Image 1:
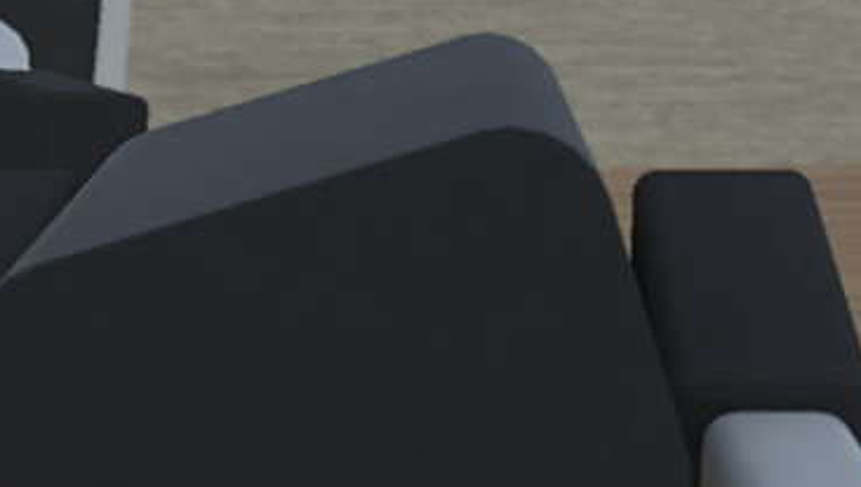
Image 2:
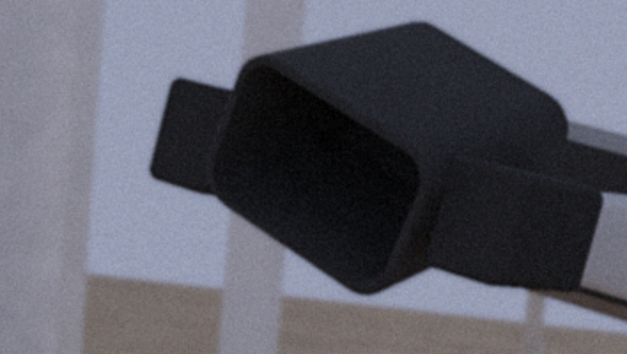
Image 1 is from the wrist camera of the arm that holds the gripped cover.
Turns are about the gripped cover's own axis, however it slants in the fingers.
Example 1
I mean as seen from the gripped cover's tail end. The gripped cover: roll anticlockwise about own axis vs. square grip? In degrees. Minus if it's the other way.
17
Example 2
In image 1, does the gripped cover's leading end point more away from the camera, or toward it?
away
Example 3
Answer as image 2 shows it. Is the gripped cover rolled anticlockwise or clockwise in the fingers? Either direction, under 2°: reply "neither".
clockwise
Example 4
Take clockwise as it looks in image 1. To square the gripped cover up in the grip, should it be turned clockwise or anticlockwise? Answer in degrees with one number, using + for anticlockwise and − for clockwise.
-17
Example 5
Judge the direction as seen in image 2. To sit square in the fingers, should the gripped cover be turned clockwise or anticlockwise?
anticlockwise
